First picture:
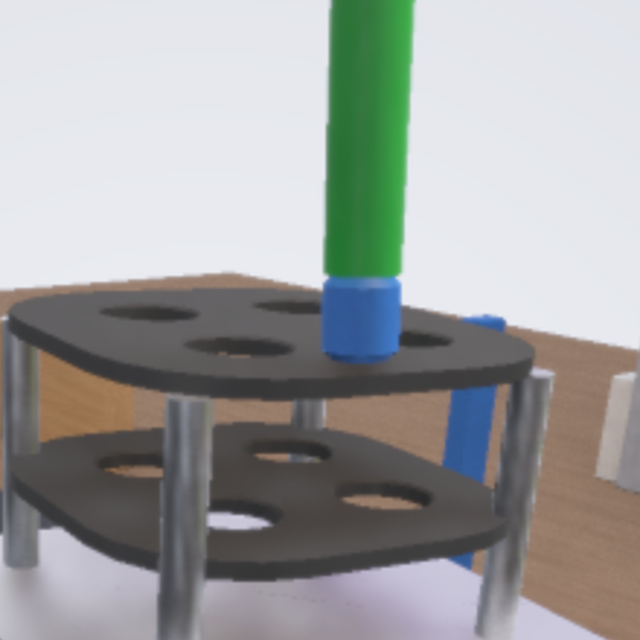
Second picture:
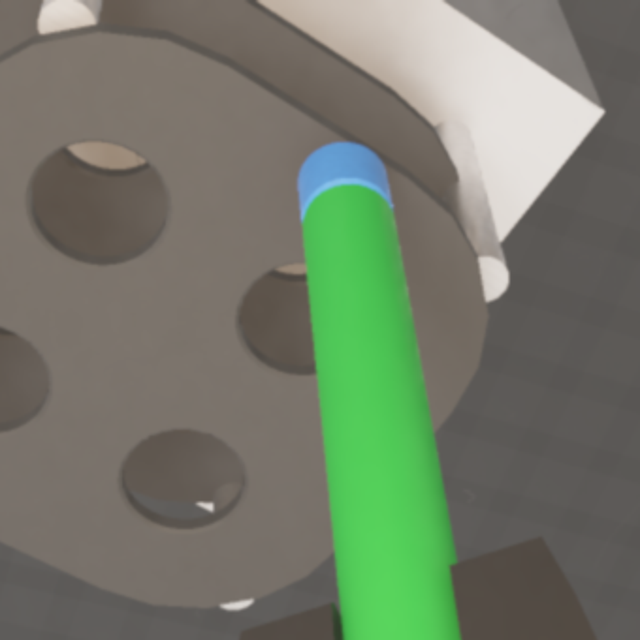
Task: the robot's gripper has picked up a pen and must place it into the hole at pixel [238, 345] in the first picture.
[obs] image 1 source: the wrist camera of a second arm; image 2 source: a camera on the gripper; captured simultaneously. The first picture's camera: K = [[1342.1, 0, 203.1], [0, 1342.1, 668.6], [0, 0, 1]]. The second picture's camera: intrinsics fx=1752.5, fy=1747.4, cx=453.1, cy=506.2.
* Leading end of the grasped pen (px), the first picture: (359, 358)
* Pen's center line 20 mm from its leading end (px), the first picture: (366, 155)
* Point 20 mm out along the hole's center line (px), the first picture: (249, 155)
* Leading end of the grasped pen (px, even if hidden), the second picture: (342, 177)
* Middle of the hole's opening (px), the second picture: (303, 322)
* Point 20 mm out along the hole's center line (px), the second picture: (310, 434)
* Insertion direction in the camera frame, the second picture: [-0.10, -0.58, 0.81]
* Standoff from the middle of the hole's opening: 1.2 mm
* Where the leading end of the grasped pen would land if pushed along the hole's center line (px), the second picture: (341, 172)
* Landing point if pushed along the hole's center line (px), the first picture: (358, 369)

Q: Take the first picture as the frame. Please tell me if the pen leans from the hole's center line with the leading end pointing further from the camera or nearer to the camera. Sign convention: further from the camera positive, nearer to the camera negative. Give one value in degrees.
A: 0

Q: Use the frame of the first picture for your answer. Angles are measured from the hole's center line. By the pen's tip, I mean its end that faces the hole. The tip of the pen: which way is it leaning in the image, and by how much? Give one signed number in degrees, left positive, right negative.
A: -3°

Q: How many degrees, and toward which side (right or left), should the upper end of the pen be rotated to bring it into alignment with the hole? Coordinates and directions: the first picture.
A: 3° to the right

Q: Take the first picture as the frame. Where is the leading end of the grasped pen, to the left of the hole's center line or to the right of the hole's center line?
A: Right

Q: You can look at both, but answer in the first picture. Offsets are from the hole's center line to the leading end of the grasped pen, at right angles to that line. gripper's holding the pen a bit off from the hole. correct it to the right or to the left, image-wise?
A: to the left

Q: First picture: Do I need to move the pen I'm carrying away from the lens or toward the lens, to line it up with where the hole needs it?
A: I need to move it away from the lens.

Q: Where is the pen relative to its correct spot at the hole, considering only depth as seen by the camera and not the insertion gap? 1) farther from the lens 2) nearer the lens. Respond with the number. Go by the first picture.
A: 2

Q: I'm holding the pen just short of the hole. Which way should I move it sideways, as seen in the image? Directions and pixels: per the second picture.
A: Left.
